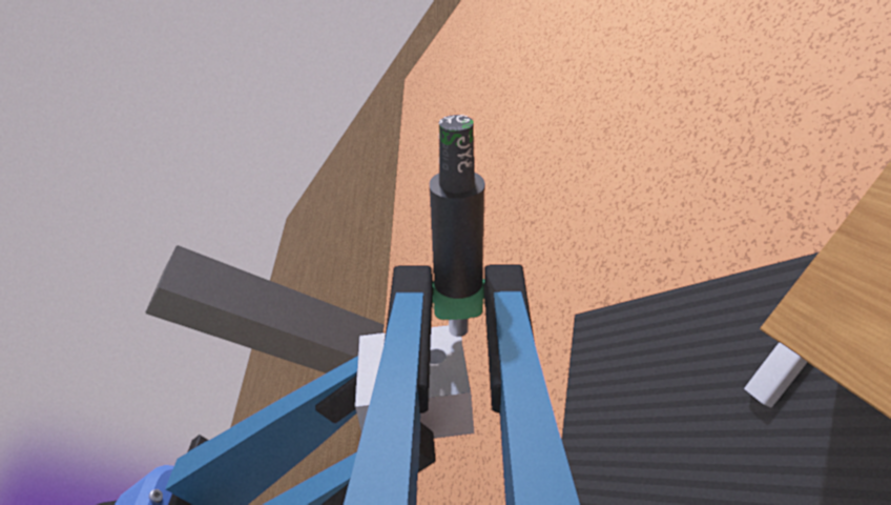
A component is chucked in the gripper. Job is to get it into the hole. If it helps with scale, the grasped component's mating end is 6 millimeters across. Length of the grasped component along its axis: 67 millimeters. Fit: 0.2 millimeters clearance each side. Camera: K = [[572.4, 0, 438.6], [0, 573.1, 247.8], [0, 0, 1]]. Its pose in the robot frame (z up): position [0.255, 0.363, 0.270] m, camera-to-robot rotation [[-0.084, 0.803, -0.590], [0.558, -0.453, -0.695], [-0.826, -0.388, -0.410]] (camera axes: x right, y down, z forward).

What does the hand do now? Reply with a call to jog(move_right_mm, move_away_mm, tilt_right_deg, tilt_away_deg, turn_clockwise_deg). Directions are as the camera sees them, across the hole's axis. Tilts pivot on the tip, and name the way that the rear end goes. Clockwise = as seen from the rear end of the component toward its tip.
jog(-7.7, -5.7, -3, 7, 0)

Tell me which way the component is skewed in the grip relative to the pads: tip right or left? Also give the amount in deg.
0°

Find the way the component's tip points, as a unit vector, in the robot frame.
[0.27, -0.77, -0.58]

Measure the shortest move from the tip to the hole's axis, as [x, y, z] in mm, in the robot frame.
[6.5, -2.3, 6.6]

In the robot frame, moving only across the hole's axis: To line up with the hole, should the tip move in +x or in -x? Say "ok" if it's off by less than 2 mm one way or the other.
+x

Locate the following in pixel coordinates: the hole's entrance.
x=435, y=356

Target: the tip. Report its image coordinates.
x=458, y=330

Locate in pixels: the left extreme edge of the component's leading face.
x=448, y=330

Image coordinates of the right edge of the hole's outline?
x=446, y=354

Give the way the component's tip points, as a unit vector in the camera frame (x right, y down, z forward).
[0.03, 0.79, 0.61]

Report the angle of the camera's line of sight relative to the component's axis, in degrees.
44°

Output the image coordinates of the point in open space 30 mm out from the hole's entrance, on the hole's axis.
x=424, y=269

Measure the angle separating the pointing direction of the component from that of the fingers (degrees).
90°

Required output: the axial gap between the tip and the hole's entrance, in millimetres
4.0 mm

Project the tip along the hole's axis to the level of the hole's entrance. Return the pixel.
x=459, y=340
